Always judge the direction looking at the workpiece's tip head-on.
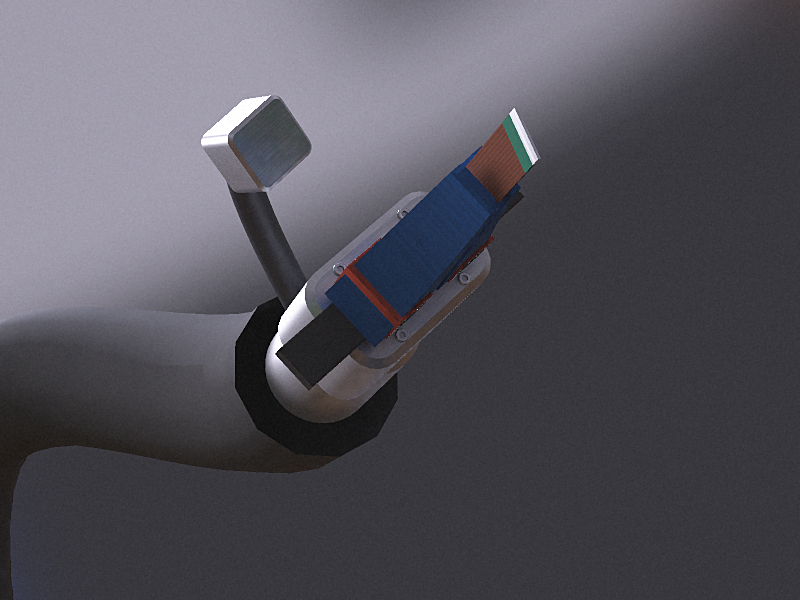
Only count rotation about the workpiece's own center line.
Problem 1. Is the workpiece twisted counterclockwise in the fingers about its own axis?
no
